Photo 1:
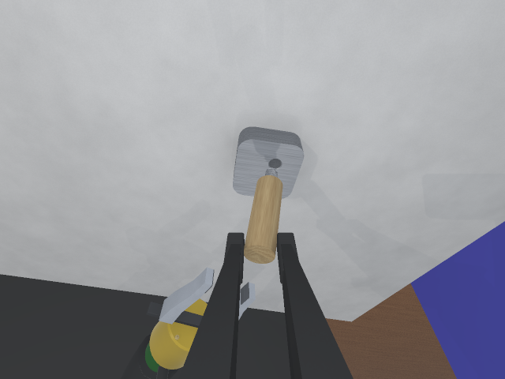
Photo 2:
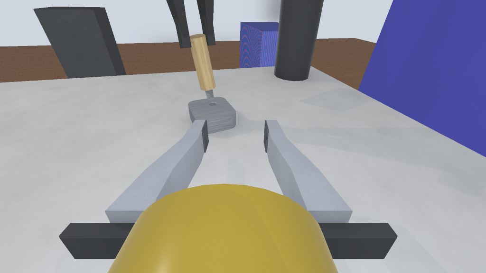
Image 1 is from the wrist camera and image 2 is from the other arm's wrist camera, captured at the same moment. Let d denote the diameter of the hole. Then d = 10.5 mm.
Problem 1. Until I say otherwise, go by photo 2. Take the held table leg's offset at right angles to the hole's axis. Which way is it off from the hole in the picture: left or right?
Left
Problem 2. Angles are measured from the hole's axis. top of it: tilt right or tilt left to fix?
right
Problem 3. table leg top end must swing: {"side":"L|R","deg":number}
{"side":"R","deg":7}
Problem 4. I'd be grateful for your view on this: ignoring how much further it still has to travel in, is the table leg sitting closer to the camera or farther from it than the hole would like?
closer
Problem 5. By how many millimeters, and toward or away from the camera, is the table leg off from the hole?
1.9 mm toward the camera.
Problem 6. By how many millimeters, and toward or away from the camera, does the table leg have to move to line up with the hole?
1.9 mm away from the camera.
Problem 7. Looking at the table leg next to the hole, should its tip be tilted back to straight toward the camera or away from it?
Its tip should be tilted back toward the camera.
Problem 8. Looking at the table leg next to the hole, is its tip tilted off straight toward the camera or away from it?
Its tip is tilted off away from the camera.
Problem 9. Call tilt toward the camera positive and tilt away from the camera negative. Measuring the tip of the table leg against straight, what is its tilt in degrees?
-4°
